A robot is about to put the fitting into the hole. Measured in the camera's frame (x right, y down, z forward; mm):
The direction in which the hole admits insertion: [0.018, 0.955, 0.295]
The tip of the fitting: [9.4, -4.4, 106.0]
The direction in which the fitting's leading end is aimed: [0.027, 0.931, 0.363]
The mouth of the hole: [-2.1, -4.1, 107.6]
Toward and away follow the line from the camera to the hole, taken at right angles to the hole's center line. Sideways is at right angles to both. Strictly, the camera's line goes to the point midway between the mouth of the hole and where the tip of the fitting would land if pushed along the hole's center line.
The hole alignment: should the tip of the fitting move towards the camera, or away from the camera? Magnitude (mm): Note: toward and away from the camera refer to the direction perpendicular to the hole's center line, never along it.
away, 1 mm
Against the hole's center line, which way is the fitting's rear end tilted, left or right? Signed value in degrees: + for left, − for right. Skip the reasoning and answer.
0.4
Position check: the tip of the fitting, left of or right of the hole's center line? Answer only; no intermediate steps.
right
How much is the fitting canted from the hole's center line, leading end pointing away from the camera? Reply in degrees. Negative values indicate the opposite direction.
4.2
